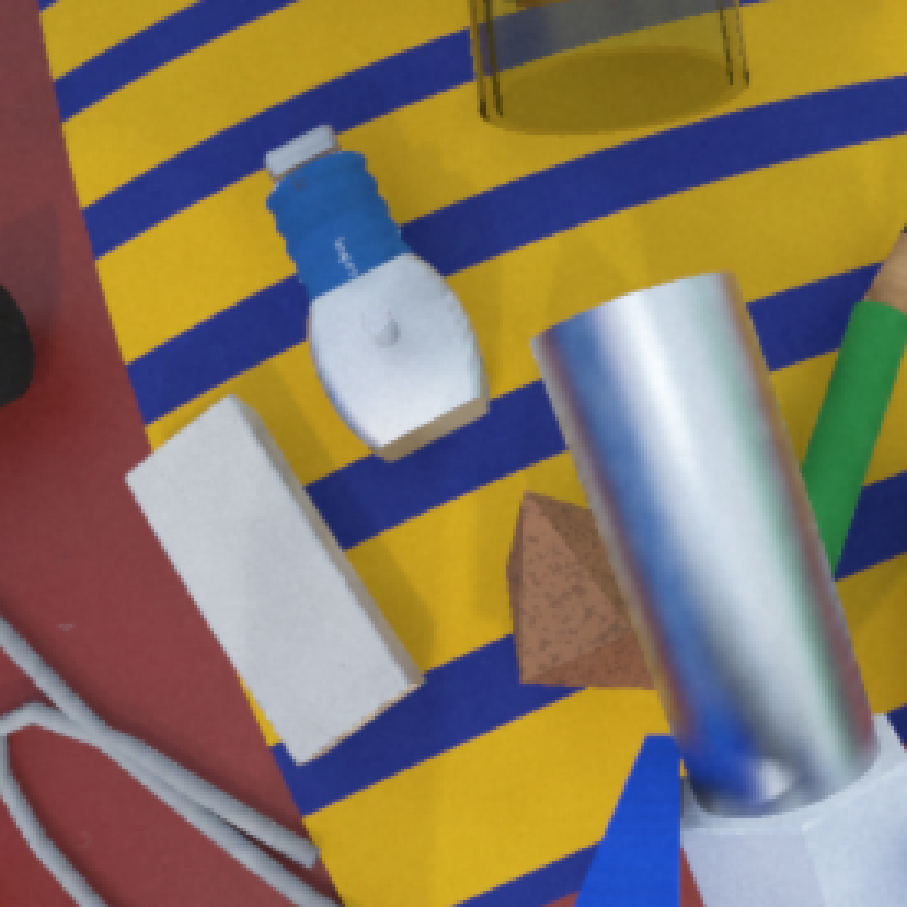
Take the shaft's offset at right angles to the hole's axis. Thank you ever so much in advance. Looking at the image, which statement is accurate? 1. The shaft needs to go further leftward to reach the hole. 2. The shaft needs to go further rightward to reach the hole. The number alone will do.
2

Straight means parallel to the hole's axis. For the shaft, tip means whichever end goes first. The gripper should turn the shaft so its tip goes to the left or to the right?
So the tip goes to the right.

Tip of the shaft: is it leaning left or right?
Left.
